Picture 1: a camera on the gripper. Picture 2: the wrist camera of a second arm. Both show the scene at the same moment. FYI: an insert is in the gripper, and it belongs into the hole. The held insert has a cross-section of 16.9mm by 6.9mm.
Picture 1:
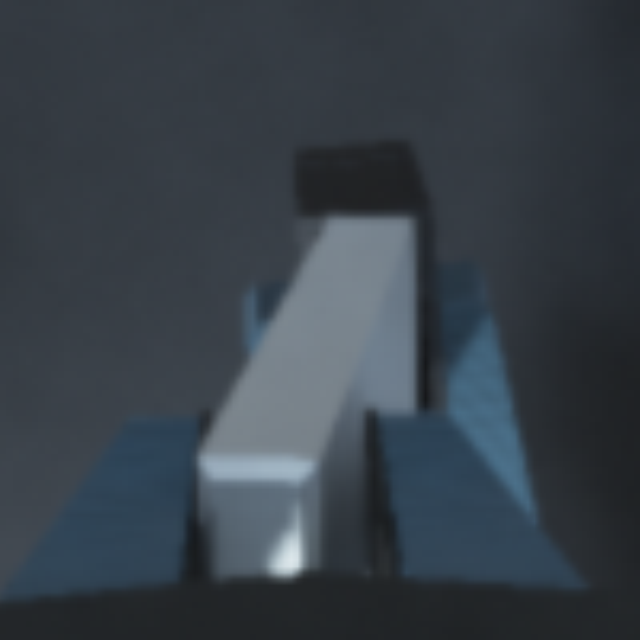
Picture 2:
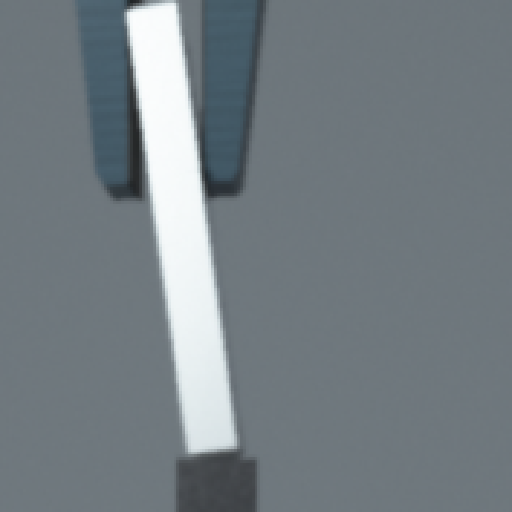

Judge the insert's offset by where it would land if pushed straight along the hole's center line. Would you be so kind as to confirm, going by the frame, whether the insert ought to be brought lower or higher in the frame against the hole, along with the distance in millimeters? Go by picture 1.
Lower, 2 mm
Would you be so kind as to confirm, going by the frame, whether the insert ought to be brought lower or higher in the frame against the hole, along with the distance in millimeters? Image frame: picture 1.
Lower, 2 mm
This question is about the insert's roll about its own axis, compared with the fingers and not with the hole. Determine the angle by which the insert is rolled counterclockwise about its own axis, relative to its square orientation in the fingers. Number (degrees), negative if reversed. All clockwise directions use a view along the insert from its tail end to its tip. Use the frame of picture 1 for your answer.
0
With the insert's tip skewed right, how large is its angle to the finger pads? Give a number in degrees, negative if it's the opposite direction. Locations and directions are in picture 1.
8
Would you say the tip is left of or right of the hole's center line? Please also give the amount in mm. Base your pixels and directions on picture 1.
0 mm
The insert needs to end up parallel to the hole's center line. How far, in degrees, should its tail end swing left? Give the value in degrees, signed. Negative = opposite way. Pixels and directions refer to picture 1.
-8
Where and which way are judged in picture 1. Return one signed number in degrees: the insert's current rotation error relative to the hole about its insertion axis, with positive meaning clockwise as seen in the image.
4
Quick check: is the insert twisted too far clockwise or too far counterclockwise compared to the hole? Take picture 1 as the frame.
clockwise
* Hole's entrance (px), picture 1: (375, 337)
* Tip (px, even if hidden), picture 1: (373, 316)
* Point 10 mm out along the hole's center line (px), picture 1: (380, 367)
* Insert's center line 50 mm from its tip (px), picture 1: (294, 516)
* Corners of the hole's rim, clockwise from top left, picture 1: (314, 232), (418, 223), (435, 439), (333, 448)
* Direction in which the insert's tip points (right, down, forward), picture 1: [0.14, -0.25, 0.96]
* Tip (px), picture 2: (219, 459)
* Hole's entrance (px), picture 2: (219, 462)
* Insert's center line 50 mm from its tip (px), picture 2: (173, 128)
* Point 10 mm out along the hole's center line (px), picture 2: (219, 395)
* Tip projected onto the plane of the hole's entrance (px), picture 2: (219, 463)
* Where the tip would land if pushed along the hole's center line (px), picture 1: (373, 314)
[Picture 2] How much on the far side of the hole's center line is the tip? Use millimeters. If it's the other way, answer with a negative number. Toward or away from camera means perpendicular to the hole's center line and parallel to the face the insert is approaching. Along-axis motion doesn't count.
2
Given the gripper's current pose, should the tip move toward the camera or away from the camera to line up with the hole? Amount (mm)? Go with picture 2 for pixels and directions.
Toward, 2 mm
